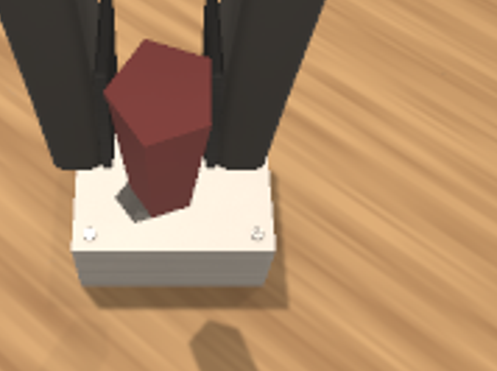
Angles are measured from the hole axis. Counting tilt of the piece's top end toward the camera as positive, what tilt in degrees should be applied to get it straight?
-17°

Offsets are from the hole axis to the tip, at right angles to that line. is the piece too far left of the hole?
no

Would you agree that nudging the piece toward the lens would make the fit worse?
Yes

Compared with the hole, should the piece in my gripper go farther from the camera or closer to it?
It should go farther from the camera.
